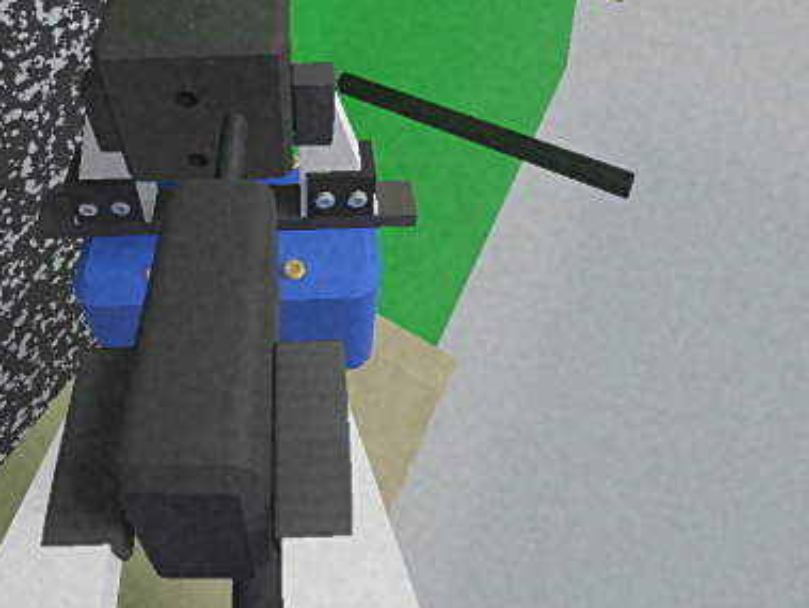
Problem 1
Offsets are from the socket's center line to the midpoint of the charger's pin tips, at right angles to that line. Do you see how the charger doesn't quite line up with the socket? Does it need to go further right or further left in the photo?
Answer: It needs to go further left.

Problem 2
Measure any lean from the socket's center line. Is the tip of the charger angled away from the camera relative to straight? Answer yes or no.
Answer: yes

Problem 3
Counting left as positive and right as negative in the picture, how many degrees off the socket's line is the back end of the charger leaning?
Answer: 3°

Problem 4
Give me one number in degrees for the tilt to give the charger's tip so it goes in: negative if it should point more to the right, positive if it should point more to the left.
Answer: +3°

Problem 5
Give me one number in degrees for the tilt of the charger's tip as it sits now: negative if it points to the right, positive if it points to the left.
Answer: -3°

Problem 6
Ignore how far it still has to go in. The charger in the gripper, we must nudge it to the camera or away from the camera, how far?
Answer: Away from the camera, 5.2 mm.

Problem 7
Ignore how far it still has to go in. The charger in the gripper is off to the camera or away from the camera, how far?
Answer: To the camera, 5.2 mm.

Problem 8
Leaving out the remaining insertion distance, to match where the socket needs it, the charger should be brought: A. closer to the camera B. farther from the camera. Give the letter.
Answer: B
